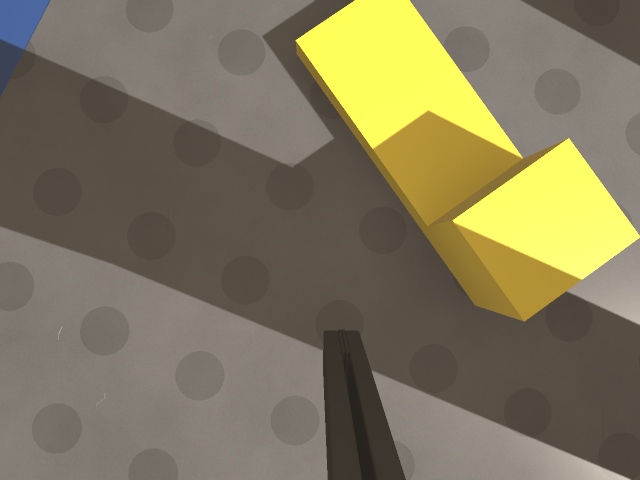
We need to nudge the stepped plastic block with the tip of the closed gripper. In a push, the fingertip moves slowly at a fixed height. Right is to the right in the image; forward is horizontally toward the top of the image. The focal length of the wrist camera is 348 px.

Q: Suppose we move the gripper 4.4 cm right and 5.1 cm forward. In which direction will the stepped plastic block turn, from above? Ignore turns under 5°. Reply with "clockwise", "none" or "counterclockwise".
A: none

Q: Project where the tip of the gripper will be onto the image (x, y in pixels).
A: (462, 204)
